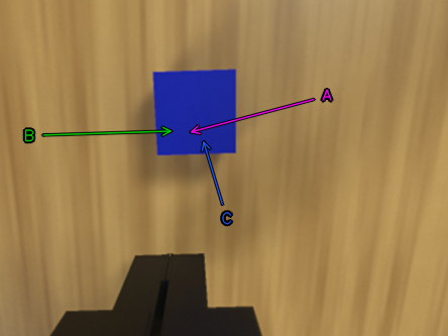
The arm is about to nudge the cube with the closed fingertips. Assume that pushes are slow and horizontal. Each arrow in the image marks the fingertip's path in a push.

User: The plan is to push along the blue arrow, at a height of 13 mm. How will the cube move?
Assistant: It slides along with almost no turn.

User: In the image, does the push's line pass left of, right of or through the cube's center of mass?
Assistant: Through it

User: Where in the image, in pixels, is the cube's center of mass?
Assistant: (195, 113)

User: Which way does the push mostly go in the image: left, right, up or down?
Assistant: up

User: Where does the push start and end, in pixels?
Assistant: From (222, 204) to (203, 142)
